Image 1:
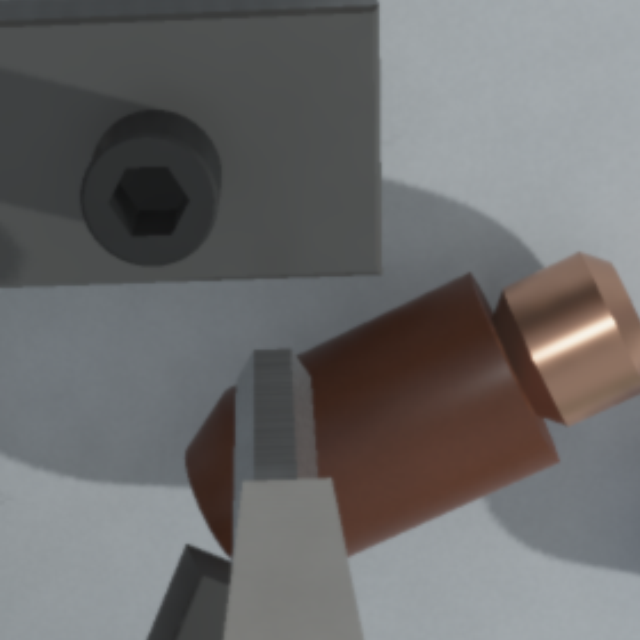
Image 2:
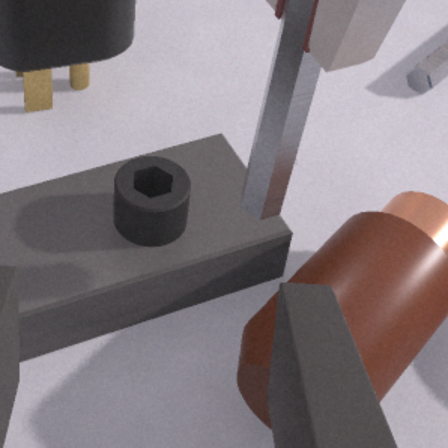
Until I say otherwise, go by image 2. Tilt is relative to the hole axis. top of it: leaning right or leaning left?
right
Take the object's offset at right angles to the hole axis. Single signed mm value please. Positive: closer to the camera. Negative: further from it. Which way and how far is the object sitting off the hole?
7.7
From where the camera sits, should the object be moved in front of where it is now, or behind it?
behind
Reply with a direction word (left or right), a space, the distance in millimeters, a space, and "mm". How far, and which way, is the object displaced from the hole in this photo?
right 18.3 mm
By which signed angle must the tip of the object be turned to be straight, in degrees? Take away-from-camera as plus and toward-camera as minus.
-2°
